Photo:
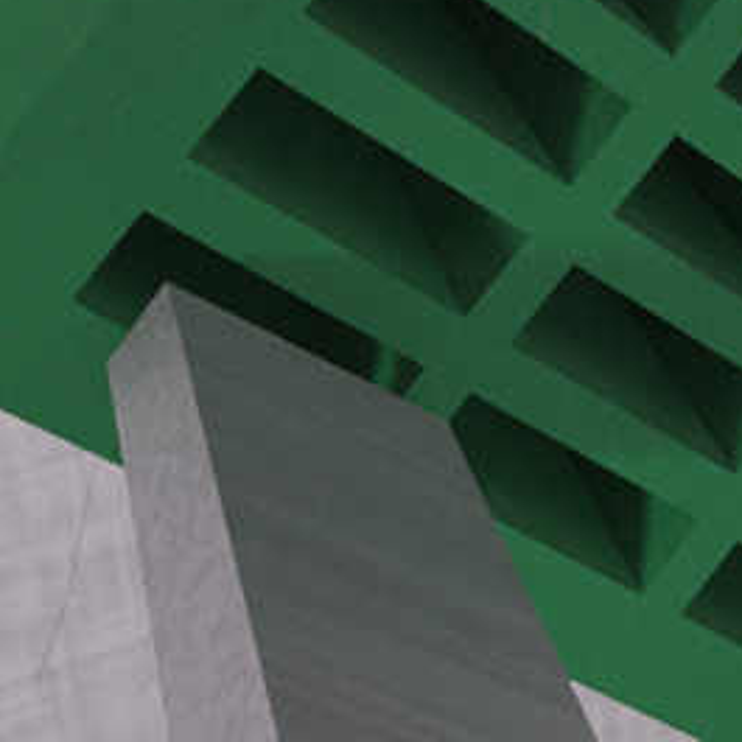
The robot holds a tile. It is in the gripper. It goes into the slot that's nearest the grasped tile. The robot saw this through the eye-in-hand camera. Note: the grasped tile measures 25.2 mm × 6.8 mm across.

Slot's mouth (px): [256, 335]
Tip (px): [284, 392]
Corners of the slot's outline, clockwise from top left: [143, 209], [426, 367], [360, 450], [70, 300]
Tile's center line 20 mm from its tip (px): [348, 586]
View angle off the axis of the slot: 35.7°
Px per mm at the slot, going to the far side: 11.7
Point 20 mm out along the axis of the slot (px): [311, 526]
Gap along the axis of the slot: 3.2 mm
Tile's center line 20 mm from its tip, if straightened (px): [344, 597]
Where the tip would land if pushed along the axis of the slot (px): [276, 365]

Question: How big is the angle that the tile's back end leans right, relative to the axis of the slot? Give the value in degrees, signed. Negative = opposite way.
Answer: 1.1

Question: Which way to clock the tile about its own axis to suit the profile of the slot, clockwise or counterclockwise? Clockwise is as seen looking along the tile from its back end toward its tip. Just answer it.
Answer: Clockwise

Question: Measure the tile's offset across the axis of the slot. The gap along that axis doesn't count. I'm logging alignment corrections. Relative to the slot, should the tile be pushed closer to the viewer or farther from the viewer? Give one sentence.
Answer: It should be pushed closer to the viewer.

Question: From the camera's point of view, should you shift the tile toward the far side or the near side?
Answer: The near side

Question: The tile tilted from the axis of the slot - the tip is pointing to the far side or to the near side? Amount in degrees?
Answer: 2.0° to the far side

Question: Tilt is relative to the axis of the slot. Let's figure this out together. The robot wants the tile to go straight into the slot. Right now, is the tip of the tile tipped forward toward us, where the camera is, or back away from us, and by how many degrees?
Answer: Back away from us, 2.0 degrees.
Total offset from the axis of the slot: 3.1 mm
